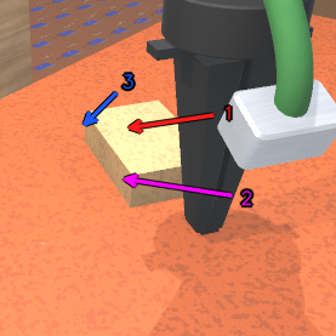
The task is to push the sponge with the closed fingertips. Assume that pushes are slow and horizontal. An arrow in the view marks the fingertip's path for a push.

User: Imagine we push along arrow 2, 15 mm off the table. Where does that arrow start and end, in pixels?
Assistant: From [230, 195] to [125, 179]

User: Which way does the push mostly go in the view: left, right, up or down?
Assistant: left

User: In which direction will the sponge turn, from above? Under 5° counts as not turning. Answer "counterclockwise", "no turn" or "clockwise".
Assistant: clockwise
